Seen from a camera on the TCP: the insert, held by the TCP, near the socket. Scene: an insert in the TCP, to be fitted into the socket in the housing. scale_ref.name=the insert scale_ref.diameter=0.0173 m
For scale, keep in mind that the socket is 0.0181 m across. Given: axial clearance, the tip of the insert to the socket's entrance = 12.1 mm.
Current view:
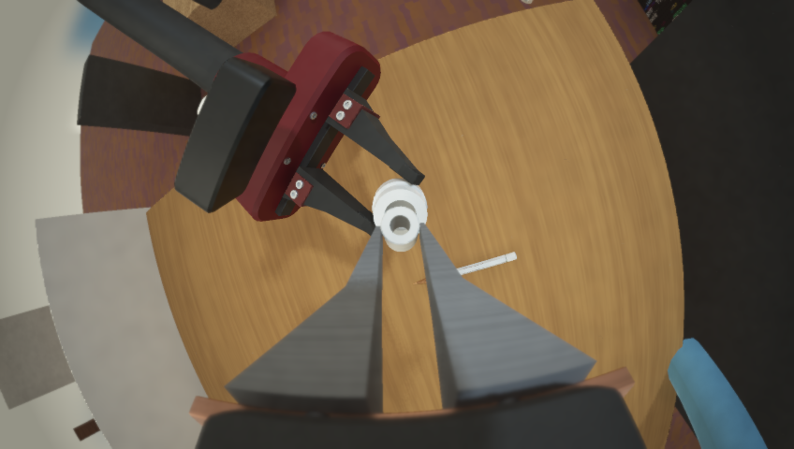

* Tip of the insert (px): (401,235)
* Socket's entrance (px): (400,215)
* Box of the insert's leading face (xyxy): [384, 219, 417, 251]
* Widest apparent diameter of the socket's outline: 32 px
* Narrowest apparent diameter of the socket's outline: 30 px
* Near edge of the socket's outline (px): (399,200)
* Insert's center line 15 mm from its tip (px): (400,230)
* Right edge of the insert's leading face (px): (417,234)
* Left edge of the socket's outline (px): (384,216)
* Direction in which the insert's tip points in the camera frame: [0.04, 0.19, 0.98]
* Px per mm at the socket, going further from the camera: 1.7
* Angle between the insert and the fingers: 40 deg
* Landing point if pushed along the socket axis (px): (400,227)

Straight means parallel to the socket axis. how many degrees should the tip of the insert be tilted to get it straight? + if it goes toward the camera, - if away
+33°

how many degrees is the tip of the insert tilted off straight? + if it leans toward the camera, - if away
-33°

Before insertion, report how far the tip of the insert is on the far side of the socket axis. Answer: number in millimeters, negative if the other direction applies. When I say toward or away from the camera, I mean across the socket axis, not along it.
7.0

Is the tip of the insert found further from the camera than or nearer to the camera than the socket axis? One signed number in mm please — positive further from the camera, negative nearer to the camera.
7.0
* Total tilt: 33 deg
